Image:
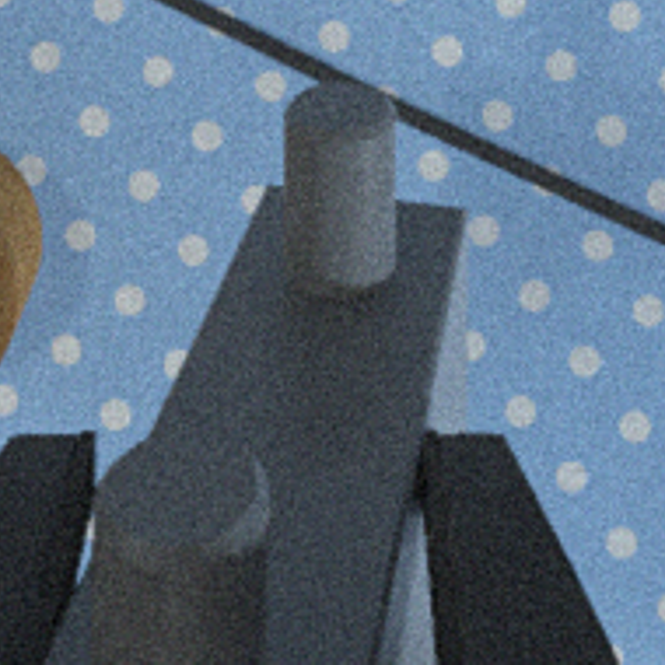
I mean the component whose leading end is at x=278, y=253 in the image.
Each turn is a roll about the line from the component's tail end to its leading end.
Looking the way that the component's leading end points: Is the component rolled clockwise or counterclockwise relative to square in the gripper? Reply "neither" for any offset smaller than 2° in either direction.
counterclockwise
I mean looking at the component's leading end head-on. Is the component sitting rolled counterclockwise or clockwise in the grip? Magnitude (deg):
12° clockwise
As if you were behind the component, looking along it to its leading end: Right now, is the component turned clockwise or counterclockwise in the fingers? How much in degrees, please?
12° counterclockwise
